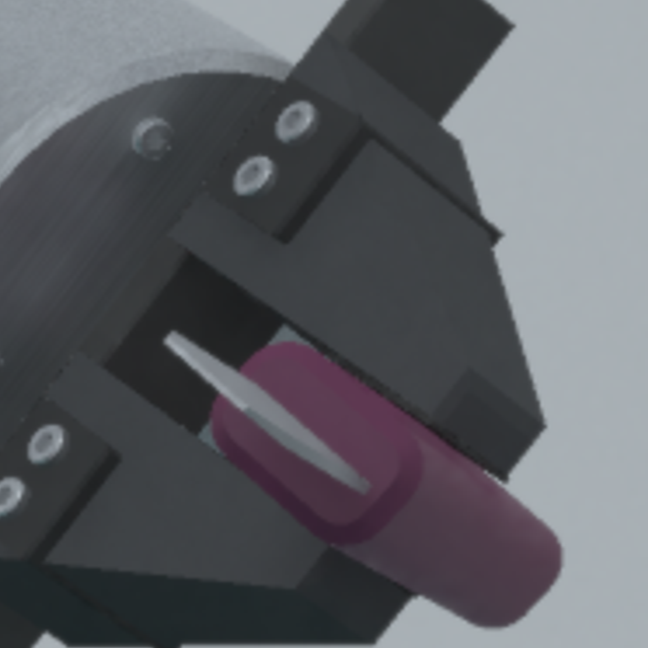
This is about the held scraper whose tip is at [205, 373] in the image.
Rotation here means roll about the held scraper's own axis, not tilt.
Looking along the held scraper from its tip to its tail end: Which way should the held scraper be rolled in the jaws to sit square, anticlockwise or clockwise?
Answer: Anticlockwise

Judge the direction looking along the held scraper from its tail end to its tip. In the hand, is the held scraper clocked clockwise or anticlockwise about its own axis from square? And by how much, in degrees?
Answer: Anticlockwise, 5°

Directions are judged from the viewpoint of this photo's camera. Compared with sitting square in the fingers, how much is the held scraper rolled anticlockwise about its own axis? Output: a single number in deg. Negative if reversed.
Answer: -5
